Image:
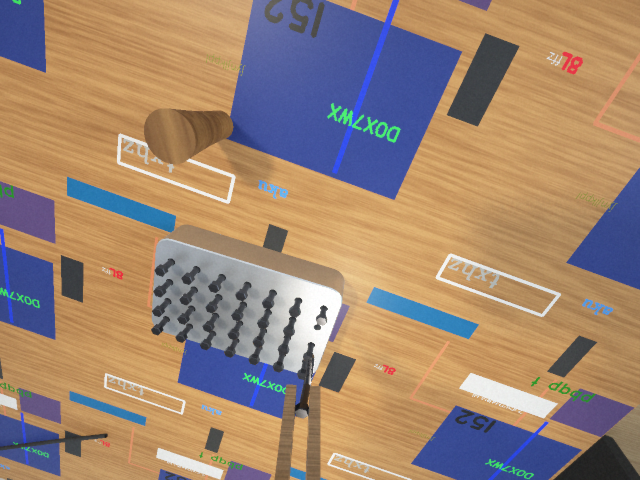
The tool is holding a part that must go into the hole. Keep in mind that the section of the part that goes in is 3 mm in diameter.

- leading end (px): (311, 360)
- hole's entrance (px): (317, 327)
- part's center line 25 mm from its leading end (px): (302, 410)
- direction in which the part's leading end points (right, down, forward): [0.11, -0.37, 0.92]
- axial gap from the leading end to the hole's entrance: 23.3 mm
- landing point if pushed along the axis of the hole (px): (319, 324)

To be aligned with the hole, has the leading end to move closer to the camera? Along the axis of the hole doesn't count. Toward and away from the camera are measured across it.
no
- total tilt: 3°
